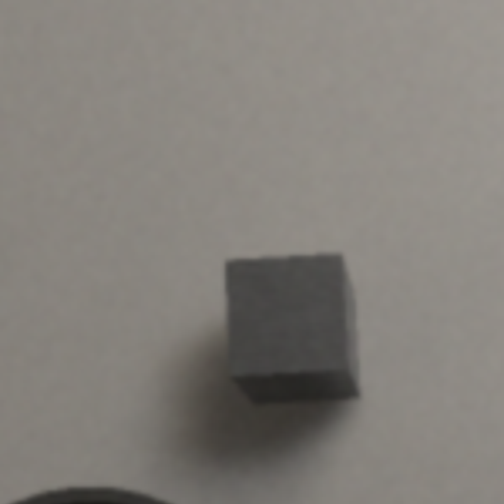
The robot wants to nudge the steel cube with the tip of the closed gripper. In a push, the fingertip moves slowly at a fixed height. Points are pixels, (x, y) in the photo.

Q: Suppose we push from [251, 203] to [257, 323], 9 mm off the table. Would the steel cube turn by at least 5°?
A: Yes
